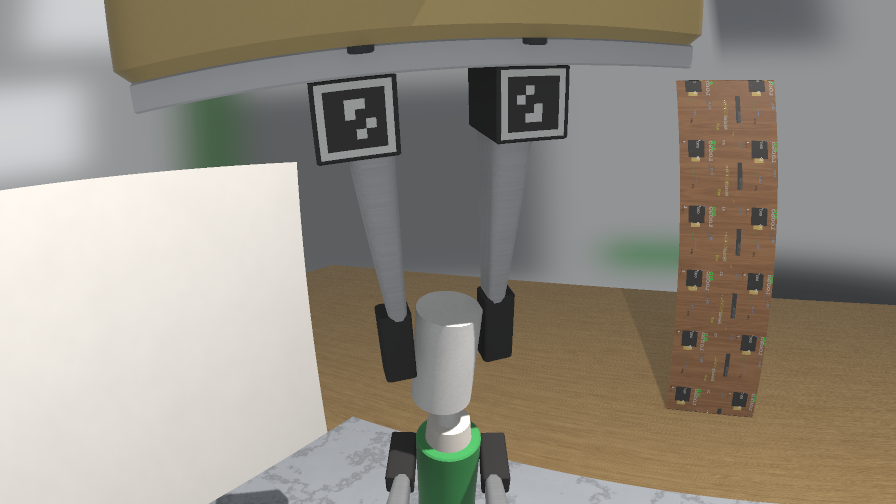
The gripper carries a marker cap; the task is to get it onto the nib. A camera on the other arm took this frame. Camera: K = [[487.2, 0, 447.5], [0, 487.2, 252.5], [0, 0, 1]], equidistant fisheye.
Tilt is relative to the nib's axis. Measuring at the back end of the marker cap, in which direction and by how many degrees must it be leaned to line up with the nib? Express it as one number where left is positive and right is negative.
+3.5°

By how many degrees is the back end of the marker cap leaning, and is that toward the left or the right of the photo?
3.5°, toward the right.

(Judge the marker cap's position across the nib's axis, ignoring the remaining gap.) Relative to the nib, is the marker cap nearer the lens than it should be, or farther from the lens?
Farther

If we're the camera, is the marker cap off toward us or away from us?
away from us

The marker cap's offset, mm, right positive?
-2.4 mm

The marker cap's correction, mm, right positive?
2.4 mm
